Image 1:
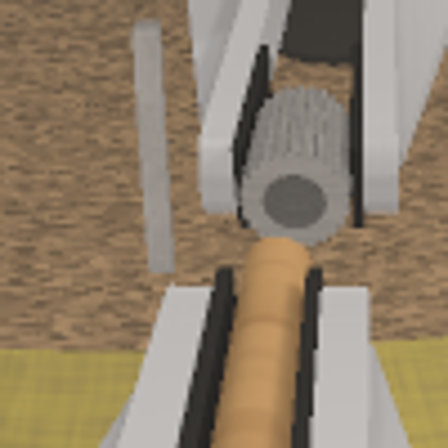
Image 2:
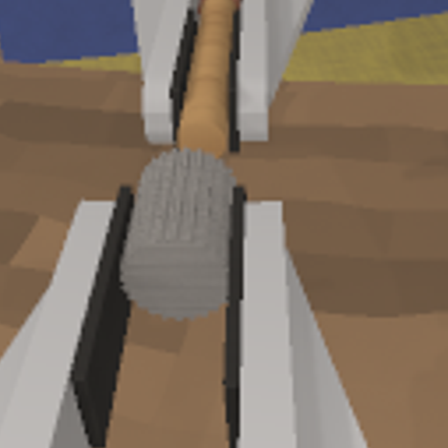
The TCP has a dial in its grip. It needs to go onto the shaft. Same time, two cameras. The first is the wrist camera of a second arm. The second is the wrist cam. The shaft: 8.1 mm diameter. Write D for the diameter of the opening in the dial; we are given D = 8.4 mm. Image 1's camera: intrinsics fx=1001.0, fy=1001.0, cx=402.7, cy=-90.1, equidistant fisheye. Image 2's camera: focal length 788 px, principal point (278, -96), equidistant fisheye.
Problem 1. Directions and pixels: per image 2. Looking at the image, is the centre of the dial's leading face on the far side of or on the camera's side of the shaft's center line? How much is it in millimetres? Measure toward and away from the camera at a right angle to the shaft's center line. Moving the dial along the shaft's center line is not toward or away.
Camera's side, 0.2 mm

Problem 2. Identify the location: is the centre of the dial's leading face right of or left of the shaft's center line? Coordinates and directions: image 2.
Left

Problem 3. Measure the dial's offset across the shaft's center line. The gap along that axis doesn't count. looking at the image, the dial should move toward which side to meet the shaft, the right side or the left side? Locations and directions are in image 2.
the right side
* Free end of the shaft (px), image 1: (278, 264)
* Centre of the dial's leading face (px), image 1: (294, 202)
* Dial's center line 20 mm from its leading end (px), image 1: (303, 132)
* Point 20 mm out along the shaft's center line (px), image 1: (290, 181)
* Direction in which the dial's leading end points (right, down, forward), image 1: [0.03, 0.26, -0.97]
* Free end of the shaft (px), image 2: (201, 142)
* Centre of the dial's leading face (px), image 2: (188, 188)
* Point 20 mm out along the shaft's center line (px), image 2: (192, 214)
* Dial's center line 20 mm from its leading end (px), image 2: (176, 275)
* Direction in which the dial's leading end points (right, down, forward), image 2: [-0.02, -0.25, 0.97]
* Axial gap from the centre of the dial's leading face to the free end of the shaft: 13.8 mm
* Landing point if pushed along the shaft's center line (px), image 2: (195, 140)
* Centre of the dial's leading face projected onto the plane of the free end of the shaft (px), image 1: (286, 262)

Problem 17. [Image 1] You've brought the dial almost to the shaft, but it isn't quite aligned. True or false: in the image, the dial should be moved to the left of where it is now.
True

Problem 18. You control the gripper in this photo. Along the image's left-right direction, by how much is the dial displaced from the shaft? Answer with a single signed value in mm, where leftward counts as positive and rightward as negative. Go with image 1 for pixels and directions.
-0.9 mm

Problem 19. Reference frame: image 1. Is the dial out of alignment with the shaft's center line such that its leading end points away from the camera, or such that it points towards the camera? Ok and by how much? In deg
0.0°
